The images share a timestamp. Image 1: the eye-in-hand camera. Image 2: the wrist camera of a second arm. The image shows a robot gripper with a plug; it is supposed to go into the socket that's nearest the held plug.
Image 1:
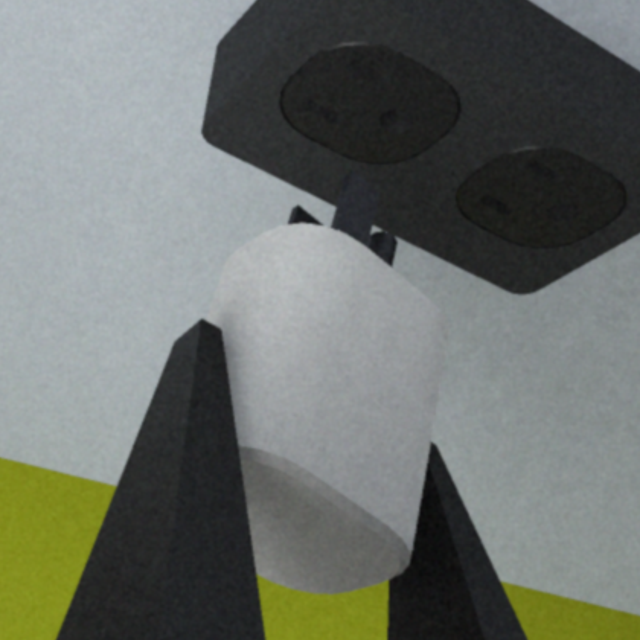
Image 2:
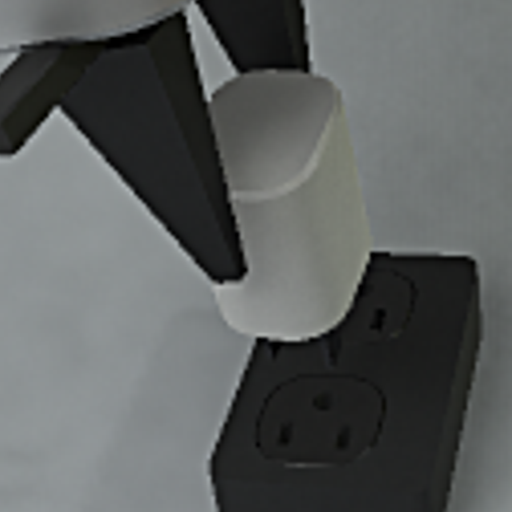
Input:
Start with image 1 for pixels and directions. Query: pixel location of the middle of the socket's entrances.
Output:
(369, 107)

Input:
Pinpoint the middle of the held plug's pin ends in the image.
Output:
(358, 218)

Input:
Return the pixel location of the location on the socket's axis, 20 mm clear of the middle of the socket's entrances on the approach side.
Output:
(362, 198)

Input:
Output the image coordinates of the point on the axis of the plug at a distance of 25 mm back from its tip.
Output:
(327, 337)

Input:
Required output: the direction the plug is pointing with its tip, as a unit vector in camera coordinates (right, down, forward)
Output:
[0.24, -0.74, 0.63]

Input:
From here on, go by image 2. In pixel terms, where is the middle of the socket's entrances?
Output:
(320, 418)

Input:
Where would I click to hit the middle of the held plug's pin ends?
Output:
(312, 335)

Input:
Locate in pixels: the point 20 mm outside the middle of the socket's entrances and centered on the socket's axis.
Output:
(310, 348)

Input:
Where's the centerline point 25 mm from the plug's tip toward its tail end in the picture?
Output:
(291, 251)

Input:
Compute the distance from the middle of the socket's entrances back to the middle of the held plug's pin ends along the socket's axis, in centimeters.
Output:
2.3

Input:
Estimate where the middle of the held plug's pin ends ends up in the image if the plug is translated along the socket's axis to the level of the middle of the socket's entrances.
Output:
(324, 418)

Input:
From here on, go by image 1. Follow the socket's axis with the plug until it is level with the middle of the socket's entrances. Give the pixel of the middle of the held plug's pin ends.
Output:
(366, 110)

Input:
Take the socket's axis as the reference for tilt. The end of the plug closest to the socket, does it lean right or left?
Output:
It leans right.

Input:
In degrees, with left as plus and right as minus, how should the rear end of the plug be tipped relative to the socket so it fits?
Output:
-7°

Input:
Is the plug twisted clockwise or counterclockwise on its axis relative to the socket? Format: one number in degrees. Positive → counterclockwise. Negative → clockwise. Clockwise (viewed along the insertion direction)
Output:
-7

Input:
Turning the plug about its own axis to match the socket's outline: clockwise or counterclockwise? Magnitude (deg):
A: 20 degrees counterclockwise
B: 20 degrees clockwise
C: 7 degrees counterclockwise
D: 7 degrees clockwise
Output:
C

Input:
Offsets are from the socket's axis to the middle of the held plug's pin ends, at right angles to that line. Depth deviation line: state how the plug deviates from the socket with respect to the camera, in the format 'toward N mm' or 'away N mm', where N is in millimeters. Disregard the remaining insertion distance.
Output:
away 1 mm

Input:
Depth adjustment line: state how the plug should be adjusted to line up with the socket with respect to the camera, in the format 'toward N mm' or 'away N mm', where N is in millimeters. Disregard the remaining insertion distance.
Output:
toward 1 mm

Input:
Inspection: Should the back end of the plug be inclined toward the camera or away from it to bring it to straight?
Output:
The back end should be inclined 7° away from the camera.

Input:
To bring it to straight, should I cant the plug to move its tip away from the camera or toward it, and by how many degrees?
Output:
Tip toward the camera, 7°
